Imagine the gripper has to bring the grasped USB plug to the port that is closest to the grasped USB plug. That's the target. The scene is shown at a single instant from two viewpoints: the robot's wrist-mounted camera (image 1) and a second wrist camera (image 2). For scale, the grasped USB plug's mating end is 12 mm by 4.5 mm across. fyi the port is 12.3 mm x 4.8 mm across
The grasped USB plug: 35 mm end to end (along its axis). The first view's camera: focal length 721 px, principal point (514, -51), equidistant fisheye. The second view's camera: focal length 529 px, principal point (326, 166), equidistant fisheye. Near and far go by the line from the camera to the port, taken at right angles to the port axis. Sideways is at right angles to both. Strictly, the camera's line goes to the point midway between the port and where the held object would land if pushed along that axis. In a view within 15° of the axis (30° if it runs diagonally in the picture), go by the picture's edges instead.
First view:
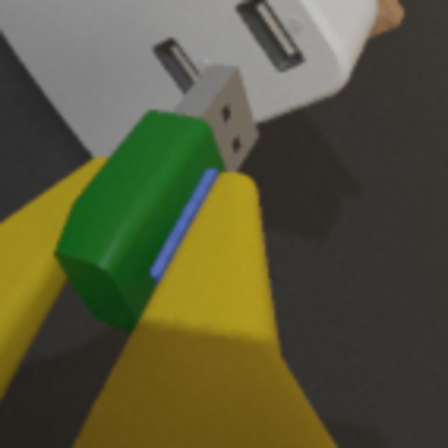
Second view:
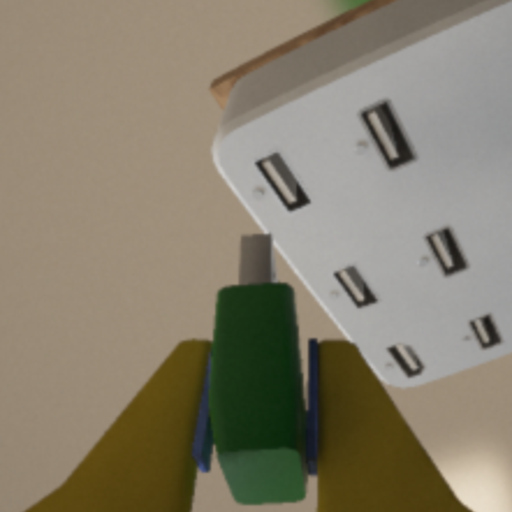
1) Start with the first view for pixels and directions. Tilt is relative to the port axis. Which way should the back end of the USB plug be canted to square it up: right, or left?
It should be canted right.
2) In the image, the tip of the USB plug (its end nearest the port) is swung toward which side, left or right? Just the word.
right
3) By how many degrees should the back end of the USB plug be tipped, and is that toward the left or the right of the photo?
2°, toward the right.
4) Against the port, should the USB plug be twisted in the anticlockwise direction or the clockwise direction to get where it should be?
anticlockwise
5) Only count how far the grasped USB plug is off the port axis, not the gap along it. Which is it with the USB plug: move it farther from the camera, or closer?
Move it farther from the camera, 2.3 mm.
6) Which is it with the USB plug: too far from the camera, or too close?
Too close to the camera, 2.3 mm.
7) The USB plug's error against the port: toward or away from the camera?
Toward
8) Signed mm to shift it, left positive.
1.3 mm
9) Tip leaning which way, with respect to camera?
Toward the camera.
